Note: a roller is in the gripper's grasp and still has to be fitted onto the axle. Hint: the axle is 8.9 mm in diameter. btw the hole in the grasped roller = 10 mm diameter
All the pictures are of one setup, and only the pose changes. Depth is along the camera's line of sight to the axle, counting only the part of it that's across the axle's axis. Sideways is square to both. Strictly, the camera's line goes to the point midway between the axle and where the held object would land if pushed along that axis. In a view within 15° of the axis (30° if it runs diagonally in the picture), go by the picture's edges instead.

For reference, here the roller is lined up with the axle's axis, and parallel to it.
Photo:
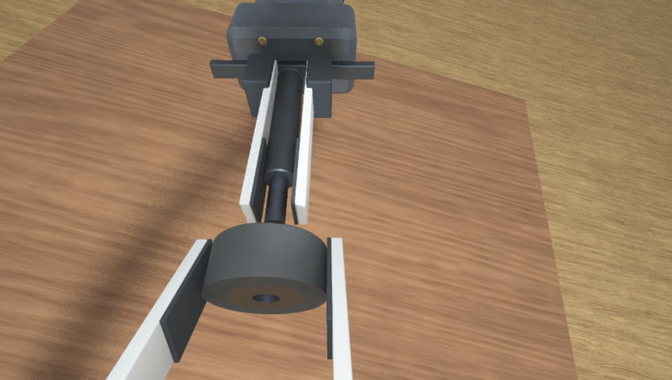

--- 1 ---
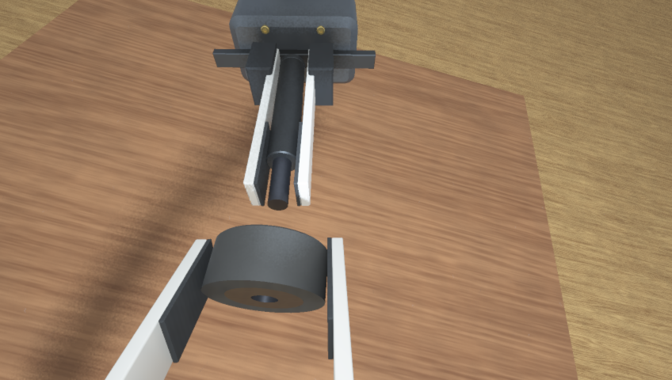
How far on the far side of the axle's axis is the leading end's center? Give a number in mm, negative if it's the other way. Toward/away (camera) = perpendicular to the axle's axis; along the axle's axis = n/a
2
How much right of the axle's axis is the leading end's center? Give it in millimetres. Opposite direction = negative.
0
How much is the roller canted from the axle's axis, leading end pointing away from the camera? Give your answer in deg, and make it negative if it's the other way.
-3

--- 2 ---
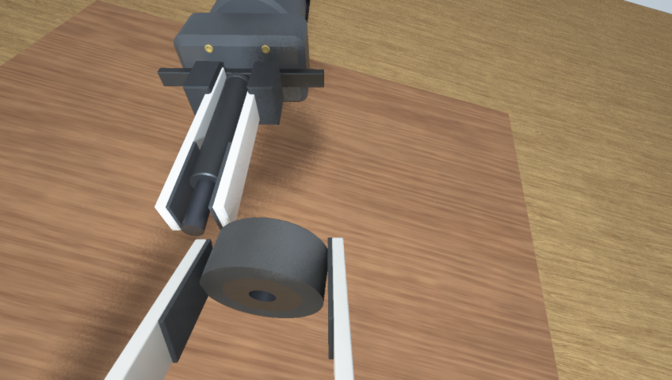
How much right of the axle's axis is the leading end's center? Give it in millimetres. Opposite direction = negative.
33

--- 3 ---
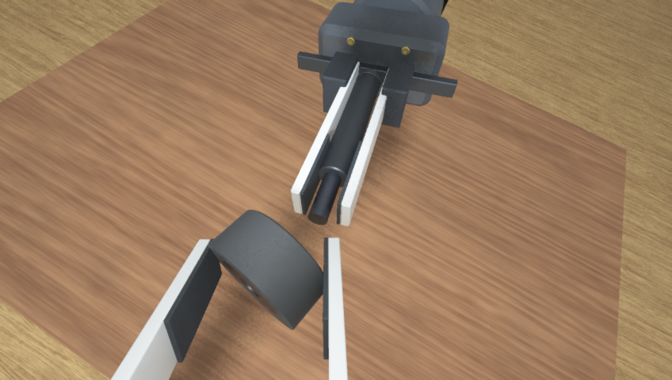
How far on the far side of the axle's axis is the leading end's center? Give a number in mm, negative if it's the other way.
-1
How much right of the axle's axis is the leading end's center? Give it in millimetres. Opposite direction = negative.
-7

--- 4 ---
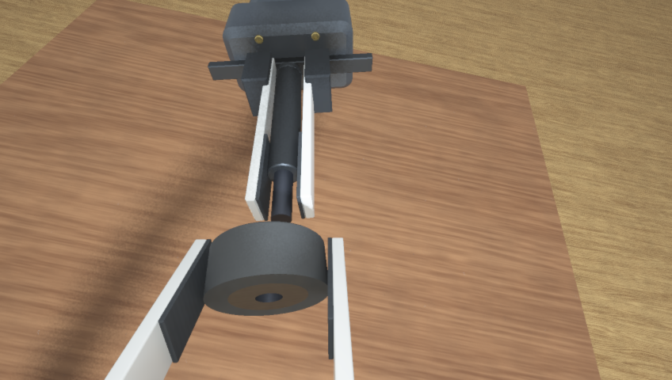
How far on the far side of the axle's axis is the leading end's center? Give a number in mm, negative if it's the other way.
2
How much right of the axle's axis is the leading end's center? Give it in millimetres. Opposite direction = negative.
-4
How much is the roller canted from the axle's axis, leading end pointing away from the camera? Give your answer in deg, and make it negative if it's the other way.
1

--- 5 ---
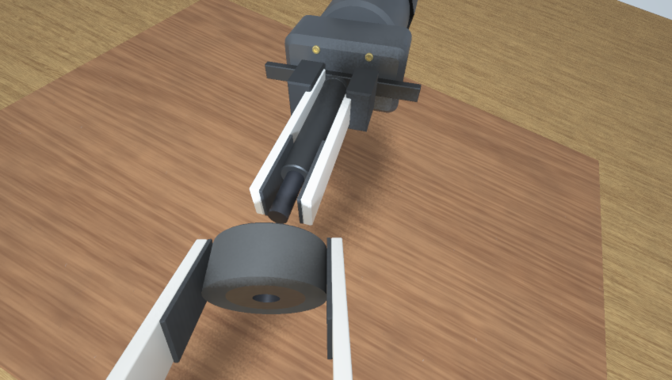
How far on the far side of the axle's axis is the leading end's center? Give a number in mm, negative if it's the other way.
2
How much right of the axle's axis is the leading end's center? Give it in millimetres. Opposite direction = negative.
3

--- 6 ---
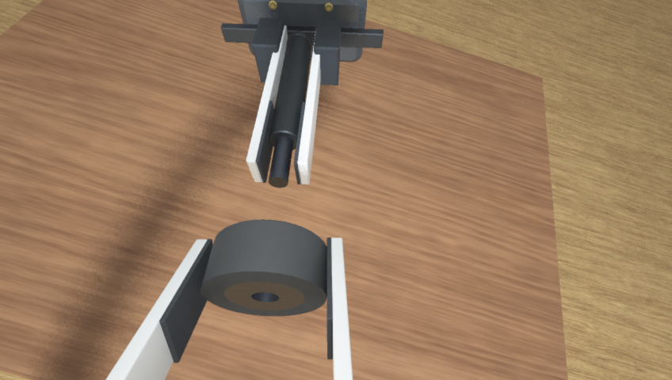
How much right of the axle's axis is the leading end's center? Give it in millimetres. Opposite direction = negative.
2
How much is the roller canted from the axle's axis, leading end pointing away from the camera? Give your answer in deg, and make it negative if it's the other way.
8

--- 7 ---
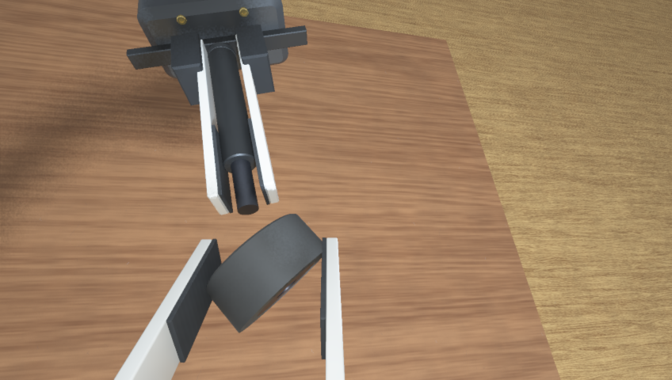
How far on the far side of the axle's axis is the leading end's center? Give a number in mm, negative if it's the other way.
0
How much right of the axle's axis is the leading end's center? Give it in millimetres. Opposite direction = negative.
0
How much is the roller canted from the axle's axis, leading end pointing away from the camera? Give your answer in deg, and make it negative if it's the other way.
-8
